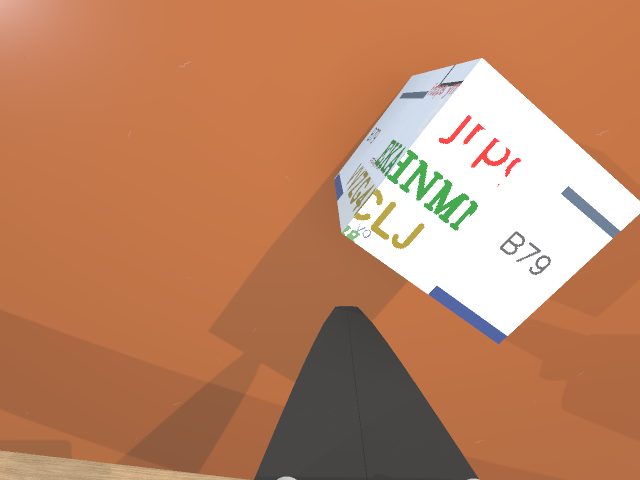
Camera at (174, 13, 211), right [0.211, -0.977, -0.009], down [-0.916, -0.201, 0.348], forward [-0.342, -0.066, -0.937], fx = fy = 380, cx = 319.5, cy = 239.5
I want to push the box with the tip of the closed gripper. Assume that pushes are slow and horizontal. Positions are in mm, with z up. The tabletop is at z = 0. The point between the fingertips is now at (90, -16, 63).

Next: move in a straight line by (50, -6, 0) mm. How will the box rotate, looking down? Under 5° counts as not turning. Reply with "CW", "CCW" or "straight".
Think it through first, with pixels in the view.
The push goes from (346, 310) to (389, 207).
In the view, it goes mostly up.
The center of mass is at (448, 189). Projected to the push's height, it's at (462, 199).
The push's line passes left of the center of mass.
Pushing up, left of the center of mass, turns it clockwise.
Answer: CW

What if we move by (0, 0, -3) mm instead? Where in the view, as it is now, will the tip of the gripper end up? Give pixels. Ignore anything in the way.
(345, 306)
